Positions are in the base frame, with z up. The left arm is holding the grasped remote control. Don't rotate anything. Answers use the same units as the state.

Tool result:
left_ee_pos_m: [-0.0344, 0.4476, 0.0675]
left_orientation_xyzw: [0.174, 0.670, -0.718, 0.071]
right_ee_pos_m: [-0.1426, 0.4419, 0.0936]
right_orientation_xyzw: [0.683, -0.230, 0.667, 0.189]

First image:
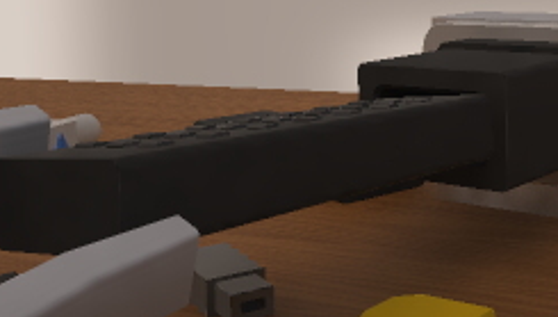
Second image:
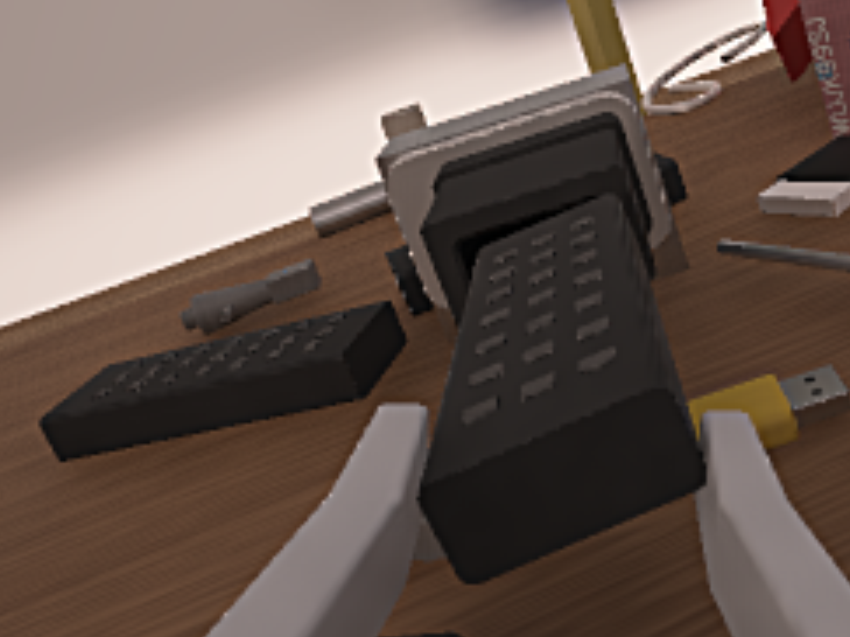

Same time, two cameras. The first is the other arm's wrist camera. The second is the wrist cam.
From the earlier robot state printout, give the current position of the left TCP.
[-0.0344, 0.4476, 0.0675]
